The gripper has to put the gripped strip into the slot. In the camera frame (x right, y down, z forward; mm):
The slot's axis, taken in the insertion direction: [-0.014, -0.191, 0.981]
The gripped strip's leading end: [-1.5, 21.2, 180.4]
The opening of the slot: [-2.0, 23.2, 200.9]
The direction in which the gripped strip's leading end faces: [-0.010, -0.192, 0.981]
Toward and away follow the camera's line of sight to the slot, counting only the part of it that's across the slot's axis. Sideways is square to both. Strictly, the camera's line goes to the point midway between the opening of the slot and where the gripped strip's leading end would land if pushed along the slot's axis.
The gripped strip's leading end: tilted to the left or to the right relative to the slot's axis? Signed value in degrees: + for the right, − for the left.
0

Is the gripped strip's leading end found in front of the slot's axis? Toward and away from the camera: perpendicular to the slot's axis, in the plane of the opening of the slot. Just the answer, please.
yes

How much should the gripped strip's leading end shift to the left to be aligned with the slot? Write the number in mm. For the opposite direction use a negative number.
0.4
